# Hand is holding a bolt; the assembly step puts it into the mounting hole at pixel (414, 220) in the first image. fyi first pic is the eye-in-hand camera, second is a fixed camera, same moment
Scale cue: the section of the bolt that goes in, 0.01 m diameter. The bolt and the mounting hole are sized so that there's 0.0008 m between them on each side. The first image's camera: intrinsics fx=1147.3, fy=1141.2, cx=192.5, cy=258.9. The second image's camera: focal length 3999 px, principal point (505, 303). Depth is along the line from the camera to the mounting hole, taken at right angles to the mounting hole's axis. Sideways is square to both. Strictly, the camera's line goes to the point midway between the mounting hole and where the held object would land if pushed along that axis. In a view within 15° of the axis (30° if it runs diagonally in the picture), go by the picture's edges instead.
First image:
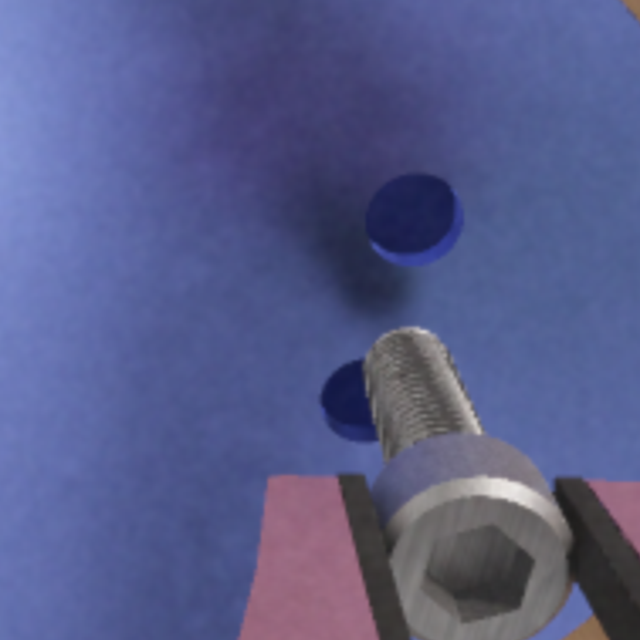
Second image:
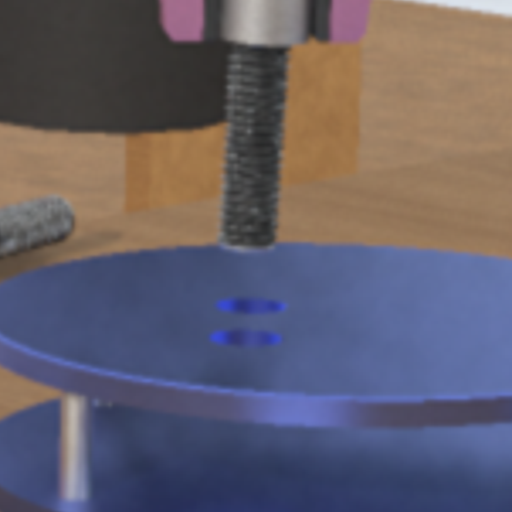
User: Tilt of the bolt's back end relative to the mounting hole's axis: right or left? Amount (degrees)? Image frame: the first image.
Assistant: 1 degree left
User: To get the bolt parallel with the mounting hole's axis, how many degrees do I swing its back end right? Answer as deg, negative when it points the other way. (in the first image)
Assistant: 1
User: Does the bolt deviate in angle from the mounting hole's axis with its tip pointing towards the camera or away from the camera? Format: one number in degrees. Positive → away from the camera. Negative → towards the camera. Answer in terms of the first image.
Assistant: 2
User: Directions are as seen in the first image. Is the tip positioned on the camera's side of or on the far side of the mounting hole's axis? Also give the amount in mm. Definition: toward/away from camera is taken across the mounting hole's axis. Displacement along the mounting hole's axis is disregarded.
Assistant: 11 mm to the far side
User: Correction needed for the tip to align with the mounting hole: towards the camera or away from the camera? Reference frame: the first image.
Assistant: Towards
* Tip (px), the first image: (407, 366)
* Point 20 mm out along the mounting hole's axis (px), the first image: (447, 274)
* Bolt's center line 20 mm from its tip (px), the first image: (433, 445)
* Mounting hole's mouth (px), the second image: (245, 338)
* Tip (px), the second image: (246, 245)
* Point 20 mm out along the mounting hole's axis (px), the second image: (249, 212)
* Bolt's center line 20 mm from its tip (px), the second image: (255, 122)
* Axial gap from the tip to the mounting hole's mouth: 12 mm
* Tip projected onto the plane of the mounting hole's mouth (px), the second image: (244, 319)
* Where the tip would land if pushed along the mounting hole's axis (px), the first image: (391, 327)
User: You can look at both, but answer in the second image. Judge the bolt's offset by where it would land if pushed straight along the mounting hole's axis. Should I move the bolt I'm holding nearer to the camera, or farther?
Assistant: I should move it nearer.
